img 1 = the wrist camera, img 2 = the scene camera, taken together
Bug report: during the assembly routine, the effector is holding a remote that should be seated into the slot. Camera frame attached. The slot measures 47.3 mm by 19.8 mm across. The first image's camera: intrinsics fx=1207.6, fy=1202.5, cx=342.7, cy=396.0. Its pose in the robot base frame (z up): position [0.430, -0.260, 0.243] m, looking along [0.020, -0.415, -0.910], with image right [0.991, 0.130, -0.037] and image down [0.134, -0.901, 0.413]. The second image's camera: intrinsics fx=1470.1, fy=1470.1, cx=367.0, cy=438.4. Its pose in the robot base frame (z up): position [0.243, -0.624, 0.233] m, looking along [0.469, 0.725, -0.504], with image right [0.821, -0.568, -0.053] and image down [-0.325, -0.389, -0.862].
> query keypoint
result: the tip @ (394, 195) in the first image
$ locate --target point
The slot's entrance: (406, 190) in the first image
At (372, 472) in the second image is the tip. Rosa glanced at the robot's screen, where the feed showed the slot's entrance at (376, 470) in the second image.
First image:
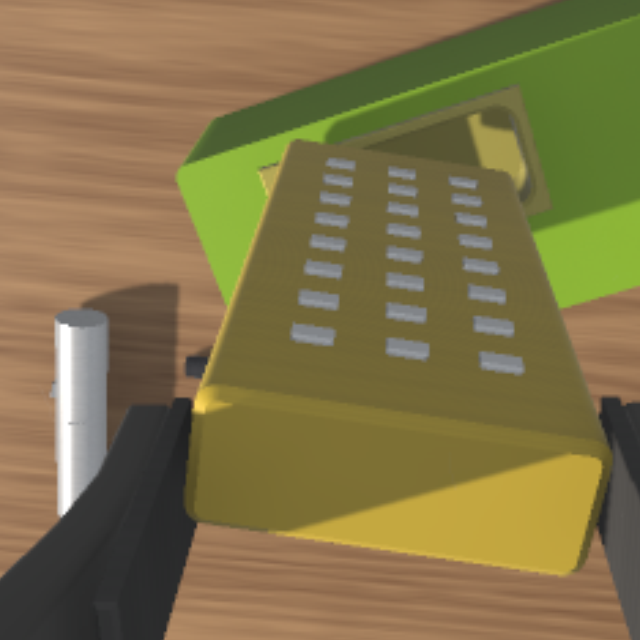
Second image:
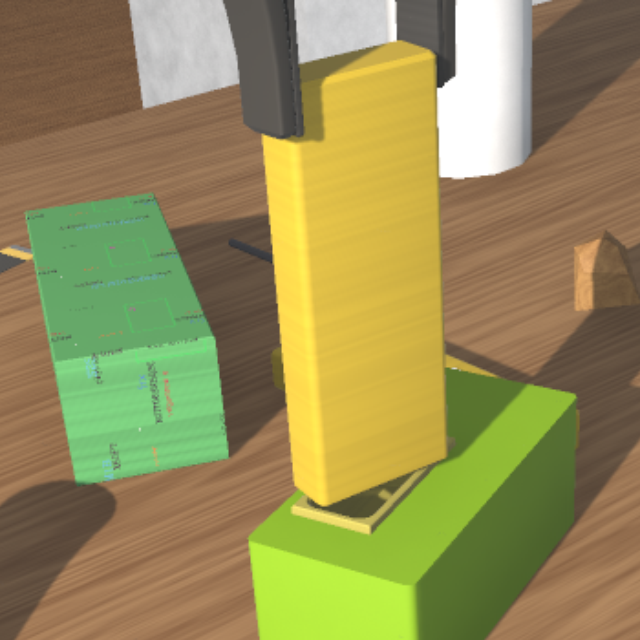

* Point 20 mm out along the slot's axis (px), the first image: (407, 219)
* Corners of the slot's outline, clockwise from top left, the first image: (275, 180), (509, 104), (536, 200), (308, 271)
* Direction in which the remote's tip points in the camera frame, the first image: [0.04, -0.41, 0.91]
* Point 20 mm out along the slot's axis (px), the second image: (372, 410)
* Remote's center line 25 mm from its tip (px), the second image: (367, 396)
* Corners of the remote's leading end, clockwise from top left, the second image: (297, 486), (416, 439), (445, 459), (324, 507)
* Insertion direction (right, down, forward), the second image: [0.05, 0.86, 0.50]
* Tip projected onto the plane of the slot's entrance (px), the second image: (372, 474)
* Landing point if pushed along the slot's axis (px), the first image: (394, 194)
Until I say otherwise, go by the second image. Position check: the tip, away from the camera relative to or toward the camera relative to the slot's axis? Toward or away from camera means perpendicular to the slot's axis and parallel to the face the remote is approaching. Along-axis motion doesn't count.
Toward
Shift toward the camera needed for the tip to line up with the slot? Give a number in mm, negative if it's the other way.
-2.2
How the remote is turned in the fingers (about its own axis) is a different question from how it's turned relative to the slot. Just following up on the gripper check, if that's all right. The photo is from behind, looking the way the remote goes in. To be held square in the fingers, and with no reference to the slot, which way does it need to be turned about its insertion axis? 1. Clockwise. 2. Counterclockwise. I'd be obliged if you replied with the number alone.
2
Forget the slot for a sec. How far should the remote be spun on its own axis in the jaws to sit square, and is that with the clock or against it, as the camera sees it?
10 degrees against the clock
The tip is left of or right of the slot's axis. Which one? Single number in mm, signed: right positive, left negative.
-1.2
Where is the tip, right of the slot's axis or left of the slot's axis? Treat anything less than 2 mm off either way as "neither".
neither
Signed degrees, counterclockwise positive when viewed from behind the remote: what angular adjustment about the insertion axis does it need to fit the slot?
+27
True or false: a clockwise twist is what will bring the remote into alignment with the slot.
False
